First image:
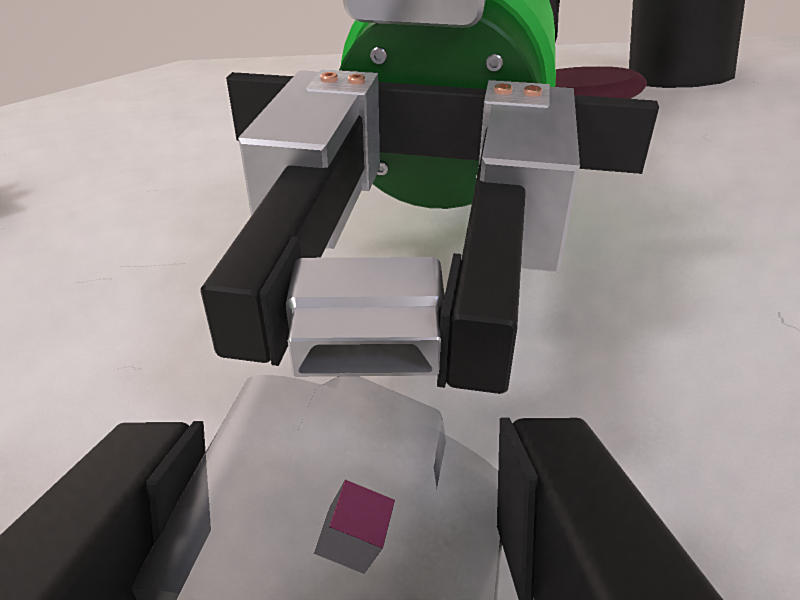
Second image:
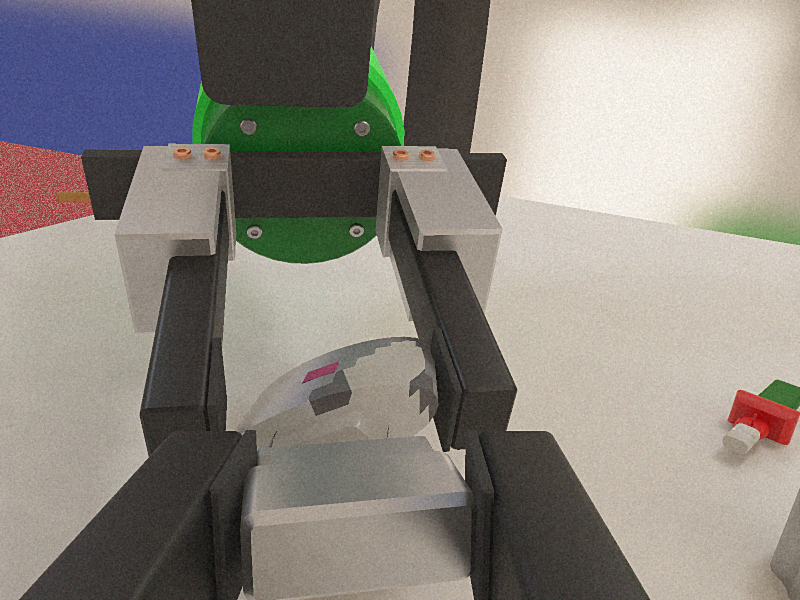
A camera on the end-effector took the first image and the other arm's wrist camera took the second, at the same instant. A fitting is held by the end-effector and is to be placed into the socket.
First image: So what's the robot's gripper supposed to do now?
Tilt the fitting's rear end 12.7° to the right, pivoting on its leading end. Twist it 20.7° anticlockwise, as seen from its rear end. Shift the fitting 4.1 mm to the left and 1.5 mm toward the viewer. Then push it straight in.

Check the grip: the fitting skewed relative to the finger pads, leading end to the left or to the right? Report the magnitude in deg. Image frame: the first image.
12.7° right
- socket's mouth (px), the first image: (365, 358)
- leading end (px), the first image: (387, 402)
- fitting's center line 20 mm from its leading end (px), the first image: (357, 502)
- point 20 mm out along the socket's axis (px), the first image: (361, 448)
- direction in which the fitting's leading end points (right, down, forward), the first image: [0.20, -0.60, 0.77]
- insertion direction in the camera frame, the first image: [-0.02, -0.62, 0.79]
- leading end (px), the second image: (315, 456)
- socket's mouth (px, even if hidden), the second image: (344, 468)
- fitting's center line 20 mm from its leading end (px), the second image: (330, 414)
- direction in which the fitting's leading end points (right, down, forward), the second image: [-0.03, 0.19, -0.98]
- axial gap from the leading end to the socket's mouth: 9.0 mm
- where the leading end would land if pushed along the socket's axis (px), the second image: (318, 480)
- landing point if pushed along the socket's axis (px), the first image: (387, 365)

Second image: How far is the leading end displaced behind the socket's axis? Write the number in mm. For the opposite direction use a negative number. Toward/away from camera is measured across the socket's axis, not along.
0.9

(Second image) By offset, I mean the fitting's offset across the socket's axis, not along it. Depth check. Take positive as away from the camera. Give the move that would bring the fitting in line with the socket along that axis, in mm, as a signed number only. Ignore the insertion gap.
-0.9
